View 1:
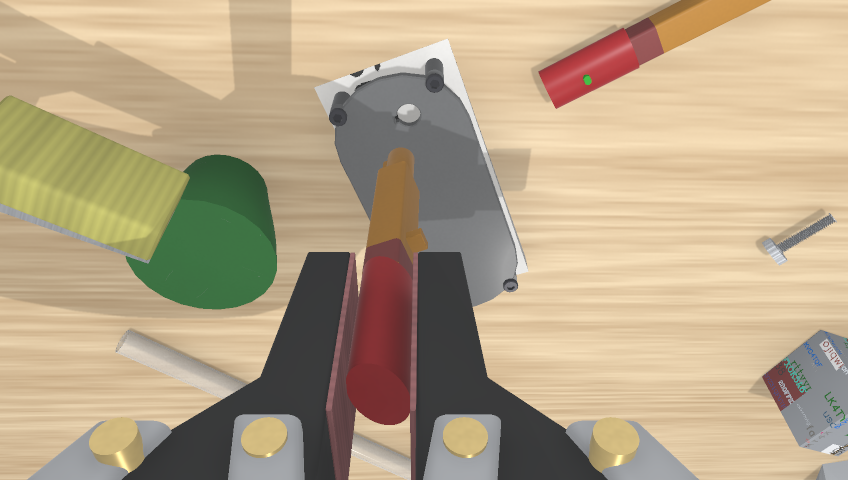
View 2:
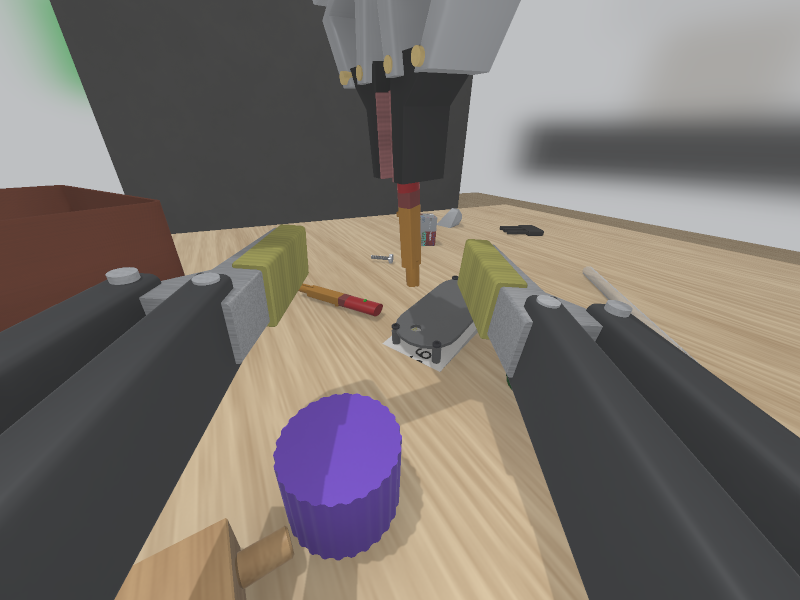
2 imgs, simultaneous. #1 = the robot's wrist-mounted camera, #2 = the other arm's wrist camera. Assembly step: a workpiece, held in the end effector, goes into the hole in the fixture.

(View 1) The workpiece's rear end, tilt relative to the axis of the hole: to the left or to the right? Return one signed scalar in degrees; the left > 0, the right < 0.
0.8
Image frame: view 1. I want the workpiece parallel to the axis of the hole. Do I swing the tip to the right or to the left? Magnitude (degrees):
Left, 0.8°
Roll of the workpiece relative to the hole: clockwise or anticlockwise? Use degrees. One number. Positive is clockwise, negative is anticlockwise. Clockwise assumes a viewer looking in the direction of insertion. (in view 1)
-0.7
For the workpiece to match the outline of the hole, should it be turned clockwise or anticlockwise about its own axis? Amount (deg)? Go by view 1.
Clockwise, 0.7°
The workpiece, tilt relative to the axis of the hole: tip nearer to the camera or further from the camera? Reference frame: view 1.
Further
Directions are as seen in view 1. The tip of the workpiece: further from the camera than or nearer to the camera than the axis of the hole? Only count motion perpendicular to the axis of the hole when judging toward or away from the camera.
Nearer
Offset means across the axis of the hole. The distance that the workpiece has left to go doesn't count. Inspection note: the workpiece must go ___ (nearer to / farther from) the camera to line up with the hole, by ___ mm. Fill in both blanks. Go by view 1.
Farther from, 2.9 mm
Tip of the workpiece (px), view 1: x=401, y=159
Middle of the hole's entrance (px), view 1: x=408, y=115
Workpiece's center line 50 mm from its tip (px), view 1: x=388, y=297
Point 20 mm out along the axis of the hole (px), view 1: x=407, y=150
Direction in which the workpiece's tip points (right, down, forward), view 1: [0.01, -0.55, 0.83]
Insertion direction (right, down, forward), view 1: [0.00, -0.58, 0.81]
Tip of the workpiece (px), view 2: x=412, y=284
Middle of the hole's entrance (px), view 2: x=415, y=327
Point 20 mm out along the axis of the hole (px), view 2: x=415, y=298
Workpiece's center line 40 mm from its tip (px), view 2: x=409, y=205
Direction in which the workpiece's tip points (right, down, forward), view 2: [0.06, 0.83, 0.55]
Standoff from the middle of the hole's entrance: 30.0 mm
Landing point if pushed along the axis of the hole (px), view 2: x=412, y=330
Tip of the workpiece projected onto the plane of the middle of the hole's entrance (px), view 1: x=404, y=105
